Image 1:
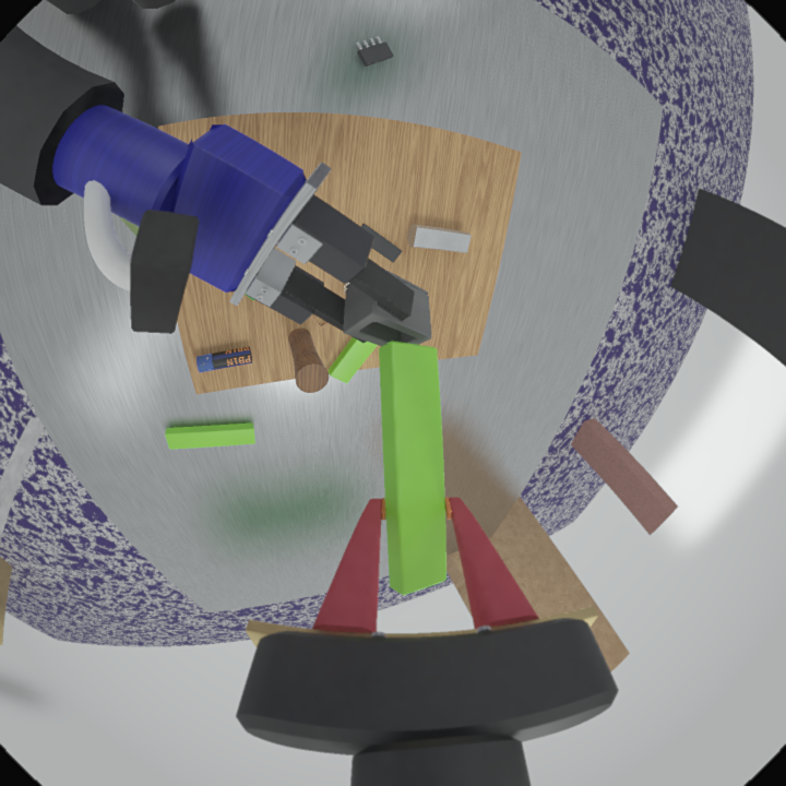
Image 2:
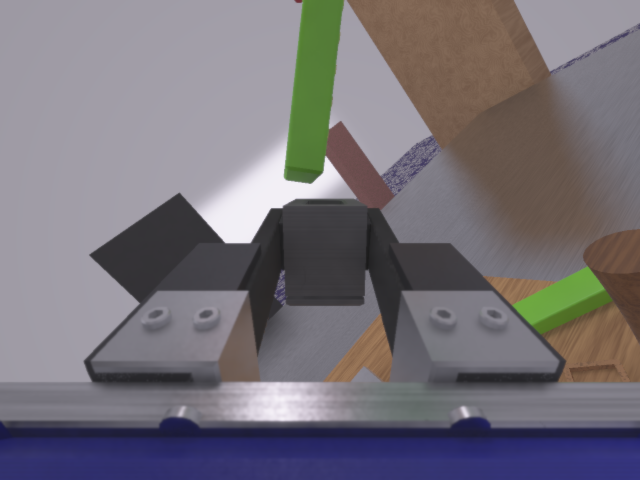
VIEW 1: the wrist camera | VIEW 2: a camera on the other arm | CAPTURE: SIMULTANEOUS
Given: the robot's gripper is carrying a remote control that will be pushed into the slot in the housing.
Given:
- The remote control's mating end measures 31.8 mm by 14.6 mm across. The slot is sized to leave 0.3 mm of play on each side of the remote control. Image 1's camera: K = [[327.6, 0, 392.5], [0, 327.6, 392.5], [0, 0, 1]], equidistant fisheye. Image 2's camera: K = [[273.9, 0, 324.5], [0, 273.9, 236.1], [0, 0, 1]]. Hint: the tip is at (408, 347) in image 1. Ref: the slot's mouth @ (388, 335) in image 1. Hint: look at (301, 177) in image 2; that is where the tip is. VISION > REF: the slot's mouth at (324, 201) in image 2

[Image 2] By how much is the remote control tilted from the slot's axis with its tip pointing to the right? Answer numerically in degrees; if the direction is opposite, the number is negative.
-7

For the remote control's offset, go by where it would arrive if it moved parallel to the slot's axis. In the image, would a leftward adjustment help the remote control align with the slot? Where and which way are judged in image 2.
No

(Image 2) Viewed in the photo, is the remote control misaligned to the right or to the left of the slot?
Left

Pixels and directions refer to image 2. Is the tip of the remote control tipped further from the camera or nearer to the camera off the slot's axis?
Nearer

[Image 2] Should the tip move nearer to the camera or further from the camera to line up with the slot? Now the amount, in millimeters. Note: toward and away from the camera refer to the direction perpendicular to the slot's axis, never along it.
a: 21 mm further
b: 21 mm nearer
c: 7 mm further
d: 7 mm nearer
d

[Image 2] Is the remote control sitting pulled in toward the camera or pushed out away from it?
Pushed out away from the camera, 7 mm.

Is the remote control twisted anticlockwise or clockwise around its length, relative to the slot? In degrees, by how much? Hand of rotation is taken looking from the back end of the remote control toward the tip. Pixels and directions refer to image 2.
Anticlockwise, 9°

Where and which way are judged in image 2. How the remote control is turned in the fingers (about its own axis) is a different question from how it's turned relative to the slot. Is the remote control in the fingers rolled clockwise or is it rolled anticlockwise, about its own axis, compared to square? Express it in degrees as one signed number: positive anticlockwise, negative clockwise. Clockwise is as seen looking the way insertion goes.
-32
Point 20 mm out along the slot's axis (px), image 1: (388, 367)
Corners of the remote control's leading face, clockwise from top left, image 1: (380, 347), (391, 341), (435, 347), (422, 352)
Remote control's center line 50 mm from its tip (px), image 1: (412, 436)
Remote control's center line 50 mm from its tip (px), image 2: (314, 56)
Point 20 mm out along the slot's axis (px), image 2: (324, 150)
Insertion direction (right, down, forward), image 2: [0.00, 0.98, 0.19]
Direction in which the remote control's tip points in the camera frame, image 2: [-0.12, 0.99, 0.05]
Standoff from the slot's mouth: 9 mm
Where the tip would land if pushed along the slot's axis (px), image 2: (301, 200)
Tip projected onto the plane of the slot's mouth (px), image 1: (407, 332)

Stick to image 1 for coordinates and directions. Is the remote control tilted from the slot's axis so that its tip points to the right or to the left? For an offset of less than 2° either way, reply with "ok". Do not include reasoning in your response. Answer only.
ok
